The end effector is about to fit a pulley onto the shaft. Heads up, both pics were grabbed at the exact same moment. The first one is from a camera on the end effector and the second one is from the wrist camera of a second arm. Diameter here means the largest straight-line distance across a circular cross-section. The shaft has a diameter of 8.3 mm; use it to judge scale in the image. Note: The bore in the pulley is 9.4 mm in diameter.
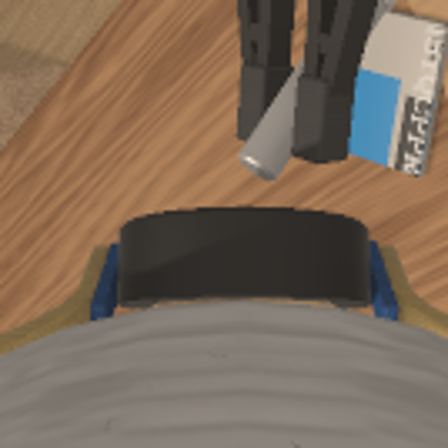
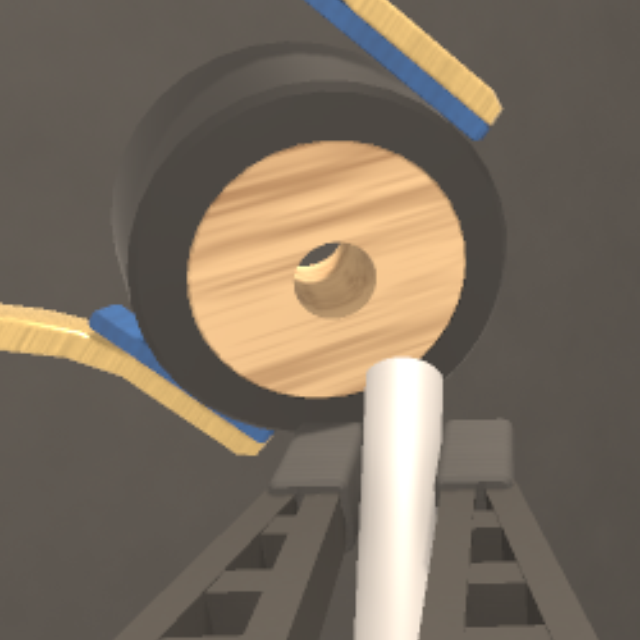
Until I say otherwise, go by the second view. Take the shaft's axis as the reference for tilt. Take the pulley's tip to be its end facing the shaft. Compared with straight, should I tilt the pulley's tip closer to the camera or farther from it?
Farther from the camera.

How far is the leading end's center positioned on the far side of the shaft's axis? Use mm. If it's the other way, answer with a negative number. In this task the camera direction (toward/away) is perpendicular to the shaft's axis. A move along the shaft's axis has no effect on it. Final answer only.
-0.3
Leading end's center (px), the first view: (243, 228)
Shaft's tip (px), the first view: (255, 170)
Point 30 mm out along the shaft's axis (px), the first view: (164, 308)
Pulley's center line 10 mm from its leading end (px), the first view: (243, 286)
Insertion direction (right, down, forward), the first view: [0.54, -0.83, 0.14]
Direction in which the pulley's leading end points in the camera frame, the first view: [0.00, -0.99, 0.16]
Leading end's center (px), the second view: (336, 281)
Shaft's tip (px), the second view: (404, 374)
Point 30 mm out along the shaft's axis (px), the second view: (410, 161)
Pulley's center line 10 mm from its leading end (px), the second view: (312, 242)
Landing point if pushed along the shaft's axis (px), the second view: (330, 367)
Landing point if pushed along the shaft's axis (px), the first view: (278, 174)

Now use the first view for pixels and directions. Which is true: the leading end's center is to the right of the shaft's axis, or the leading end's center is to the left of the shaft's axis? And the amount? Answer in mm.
3.9 mm right

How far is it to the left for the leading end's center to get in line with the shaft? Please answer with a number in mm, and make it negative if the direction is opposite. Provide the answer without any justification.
+3.9
